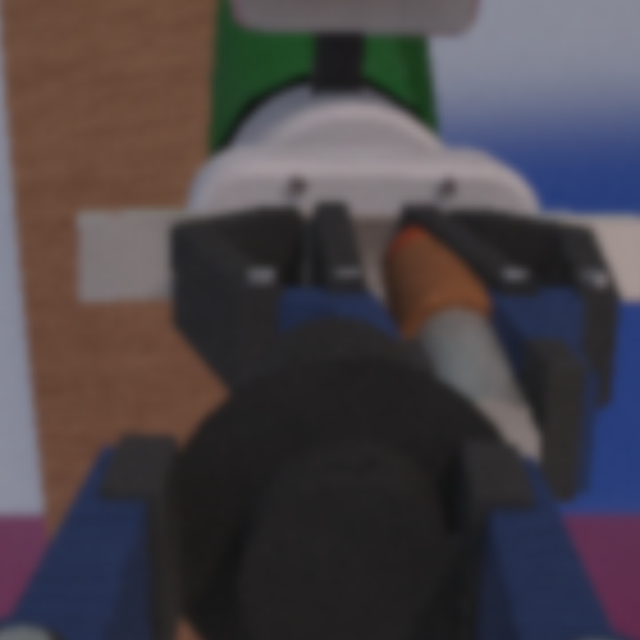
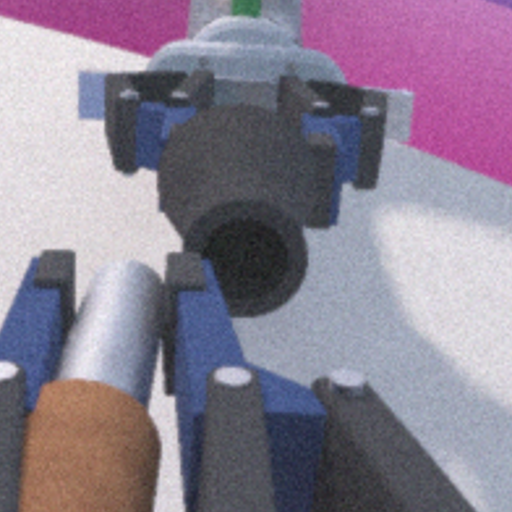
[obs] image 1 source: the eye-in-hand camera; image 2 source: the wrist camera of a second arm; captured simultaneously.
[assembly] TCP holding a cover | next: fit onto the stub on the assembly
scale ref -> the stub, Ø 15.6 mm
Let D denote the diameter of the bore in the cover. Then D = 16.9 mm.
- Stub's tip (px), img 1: (486, 451)
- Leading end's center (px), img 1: (334, 401)
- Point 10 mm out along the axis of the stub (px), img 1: (493, 476)
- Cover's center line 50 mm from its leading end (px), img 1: (346, 537)
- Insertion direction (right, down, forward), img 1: [0.00, -0.43, 0.90]
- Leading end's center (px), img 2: (244, 260)
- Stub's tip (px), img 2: (127, 297)
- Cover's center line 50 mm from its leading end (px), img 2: (237, 183)
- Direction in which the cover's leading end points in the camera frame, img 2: [-0.12, 0.46, -0.88]
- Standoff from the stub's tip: 3.0 mm
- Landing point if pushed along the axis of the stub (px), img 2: (245, 266)
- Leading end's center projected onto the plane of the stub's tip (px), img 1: (334, 395)
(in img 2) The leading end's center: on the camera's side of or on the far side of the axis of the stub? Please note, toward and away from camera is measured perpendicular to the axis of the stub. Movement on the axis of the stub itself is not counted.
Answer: Camera's side
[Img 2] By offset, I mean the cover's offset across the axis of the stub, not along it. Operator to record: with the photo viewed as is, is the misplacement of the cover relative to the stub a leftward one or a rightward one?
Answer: Rightward
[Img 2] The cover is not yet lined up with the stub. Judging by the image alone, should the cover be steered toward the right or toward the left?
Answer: Toward the left
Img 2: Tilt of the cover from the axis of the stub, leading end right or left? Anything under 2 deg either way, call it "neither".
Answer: neither
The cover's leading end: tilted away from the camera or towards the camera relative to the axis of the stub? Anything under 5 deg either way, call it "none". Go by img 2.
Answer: none
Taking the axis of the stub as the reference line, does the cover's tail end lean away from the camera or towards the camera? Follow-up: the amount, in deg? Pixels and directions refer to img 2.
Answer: Towards, 1.4 deg
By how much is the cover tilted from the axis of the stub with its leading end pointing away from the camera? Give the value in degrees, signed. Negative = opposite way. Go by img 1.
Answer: 1.2
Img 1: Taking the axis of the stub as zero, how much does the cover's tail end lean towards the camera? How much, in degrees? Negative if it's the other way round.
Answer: 1.2
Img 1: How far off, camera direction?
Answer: 12.1 mm too close to the camera.
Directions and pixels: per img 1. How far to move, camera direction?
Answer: 12.1 mm away from the camera.
